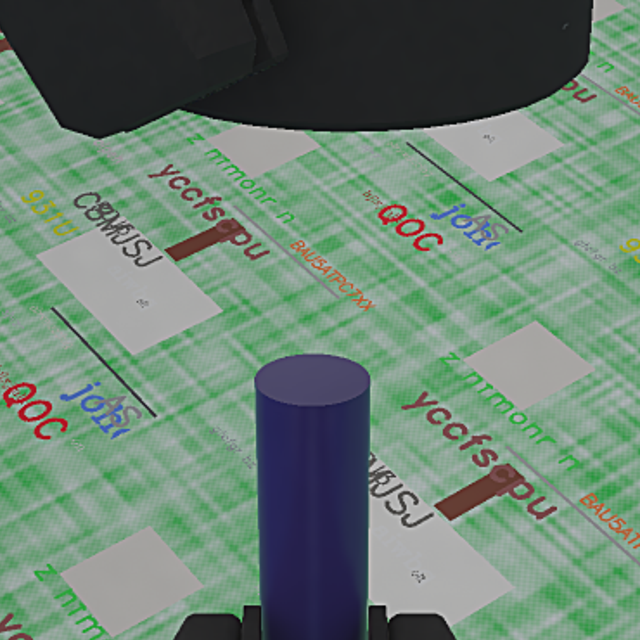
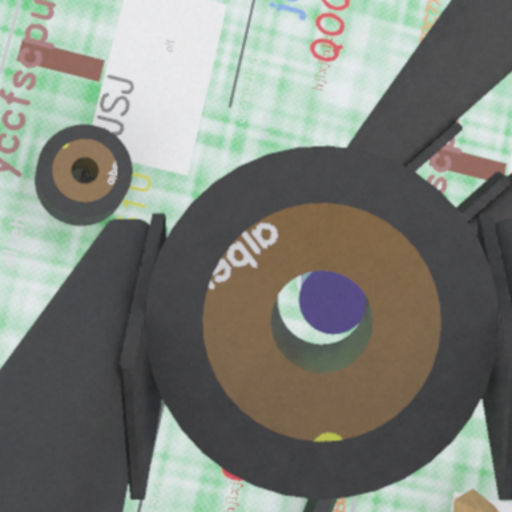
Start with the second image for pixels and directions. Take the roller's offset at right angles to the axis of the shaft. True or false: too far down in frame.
False
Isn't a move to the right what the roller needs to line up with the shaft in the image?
Yes
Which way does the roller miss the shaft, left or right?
left
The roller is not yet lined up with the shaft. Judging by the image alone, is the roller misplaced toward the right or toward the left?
Toward the left
